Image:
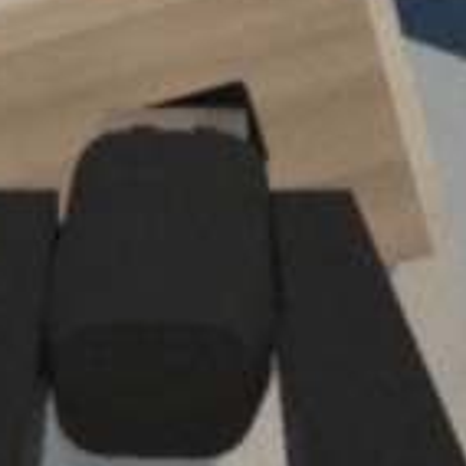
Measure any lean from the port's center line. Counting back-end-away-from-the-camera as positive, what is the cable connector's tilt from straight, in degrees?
-2 degrees
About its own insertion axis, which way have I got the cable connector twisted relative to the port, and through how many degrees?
Clockwise, through 17 degrees.
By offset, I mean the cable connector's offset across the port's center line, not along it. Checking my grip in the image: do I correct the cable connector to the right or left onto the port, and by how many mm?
Right, 1 mm
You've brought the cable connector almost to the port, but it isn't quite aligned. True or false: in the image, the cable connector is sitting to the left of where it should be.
True
